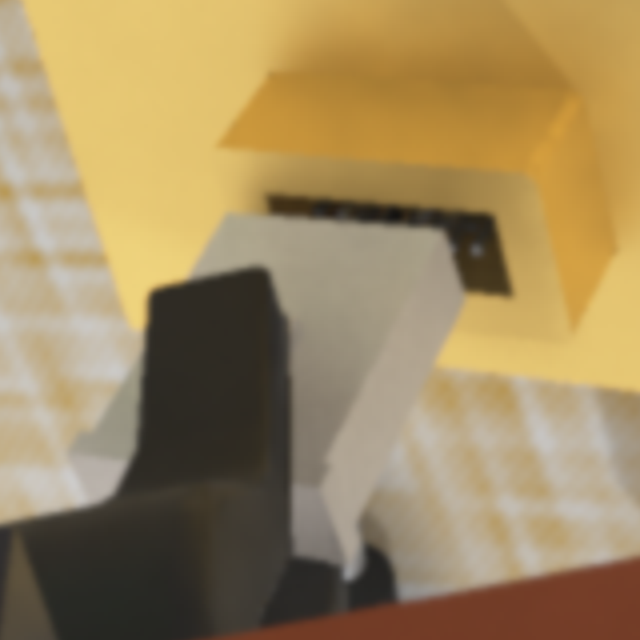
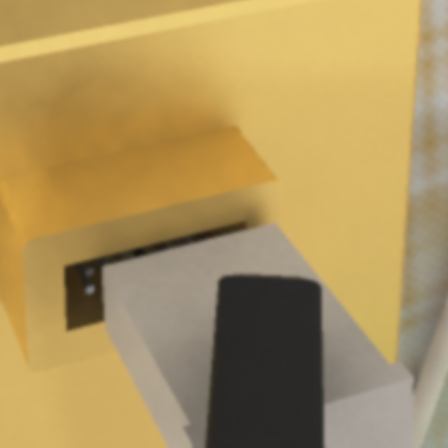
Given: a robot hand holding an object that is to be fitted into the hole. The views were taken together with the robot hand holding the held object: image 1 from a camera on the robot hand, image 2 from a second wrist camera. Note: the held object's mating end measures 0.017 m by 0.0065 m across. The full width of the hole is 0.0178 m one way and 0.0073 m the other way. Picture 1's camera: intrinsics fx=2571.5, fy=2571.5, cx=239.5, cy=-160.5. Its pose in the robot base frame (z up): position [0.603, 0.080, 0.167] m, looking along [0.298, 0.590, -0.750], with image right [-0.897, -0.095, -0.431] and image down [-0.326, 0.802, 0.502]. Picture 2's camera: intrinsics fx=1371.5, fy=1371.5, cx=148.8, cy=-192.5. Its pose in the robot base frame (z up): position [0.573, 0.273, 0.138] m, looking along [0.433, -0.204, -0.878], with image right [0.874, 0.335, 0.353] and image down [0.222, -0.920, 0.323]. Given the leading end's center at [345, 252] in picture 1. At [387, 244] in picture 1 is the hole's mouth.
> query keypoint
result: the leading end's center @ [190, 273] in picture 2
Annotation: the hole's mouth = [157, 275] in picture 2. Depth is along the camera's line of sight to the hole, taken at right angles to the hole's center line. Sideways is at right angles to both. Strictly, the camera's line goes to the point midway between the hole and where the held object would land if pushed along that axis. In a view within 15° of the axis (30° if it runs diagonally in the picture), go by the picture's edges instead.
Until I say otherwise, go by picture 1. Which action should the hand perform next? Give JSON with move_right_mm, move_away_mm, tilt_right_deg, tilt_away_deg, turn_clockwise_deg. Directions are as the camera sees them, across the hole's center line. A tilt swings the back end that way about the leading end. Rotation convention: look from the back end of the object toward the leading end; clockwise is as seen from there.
{"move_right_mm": 2.1, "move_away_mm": -1.9, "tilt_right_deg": -3, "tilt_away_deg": -3, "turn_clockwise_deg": 1}
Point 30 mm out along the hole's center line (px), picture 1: [197, 548]
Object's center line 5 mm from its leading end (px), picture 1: [318, 302]
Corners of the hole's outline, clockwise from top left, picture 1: [264, 192], [494, 213], [515, 298], [287, 274]
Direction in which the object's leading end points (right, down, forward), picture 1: [0.40, -0.57, 0.72]
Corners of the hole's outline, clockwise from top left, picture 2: [63, 266], [246, 220], [244, 284], [66, 331]
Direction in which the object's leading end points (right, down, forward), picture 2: [-0.34, -0.25, 0.90]
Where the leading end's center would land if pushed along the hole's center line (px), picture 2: [186, 266]
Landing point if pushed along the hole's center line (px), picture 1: [351, 243]

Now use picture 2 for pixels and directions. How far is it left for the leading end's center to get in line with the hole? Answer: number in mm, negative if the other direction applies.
3

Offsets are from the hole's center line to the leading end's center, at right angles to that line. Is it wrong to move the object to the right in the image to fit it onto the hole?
Yes
